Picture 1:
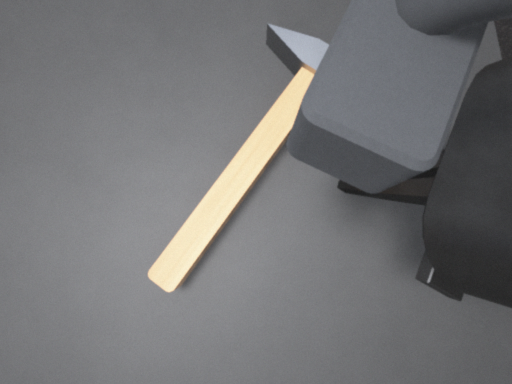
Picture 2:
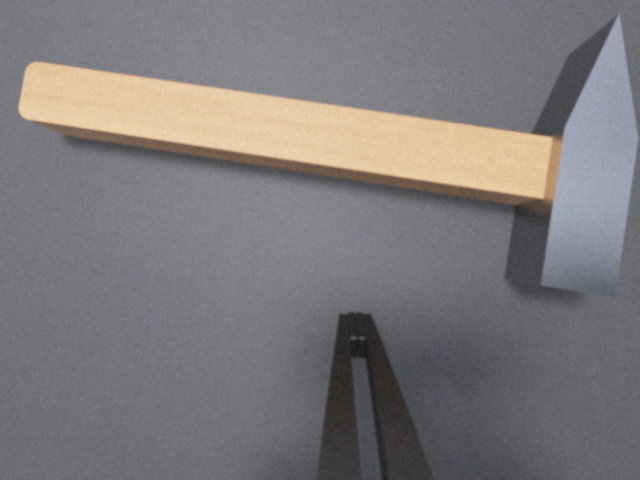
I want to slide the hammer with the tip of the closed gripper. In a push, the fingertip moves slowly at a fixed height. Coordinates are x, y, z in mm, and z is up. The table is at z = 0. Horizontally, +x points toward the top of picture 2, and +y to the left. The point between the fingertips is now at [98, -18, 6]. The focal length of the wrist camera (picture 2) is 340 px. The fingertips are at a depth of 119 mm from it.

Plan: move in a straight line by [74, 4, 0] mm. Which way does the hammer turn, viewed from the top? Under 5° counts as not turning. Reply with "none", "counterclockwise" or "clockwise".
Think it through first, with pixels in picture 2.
The push goes from [354, 321] to [343, 110].
In picture 2, it goes mostly up.
The center of mass is at [532, 179]. Projected to the push's height, it's at [525, 181].
The push's line passes left of the center of mass.
Pushing up, left of the center of mass, turns it clockwise.
Answer: clockwise
